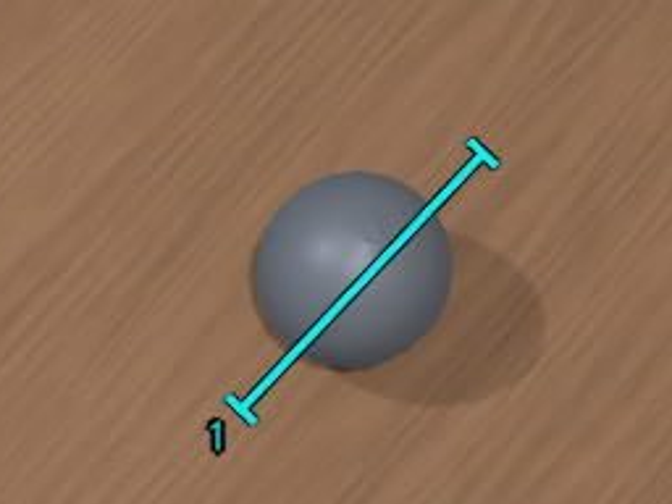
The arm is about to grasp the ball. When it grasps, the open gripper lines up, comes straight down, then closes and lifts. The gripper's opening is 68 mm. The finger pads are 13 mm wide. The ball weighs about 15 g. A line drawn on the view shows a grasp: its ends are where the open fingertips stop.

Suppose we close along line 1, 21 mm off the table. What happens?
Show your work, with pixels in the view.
Open fingertips: [241, 409] and [483, 153]
Way in: clear.
The fingers overlap it by 15 mm from their tips.
Width at the pads: 34 mm
Once gripped, the pads press on it about 10° from head-on.
Weight: about 15 g
Center of mass: [353, 270], 3 mm horizontally from the middle of where it's gripped
The pads can hold that.
Answer: It's held firmly, and lifts cleanly.
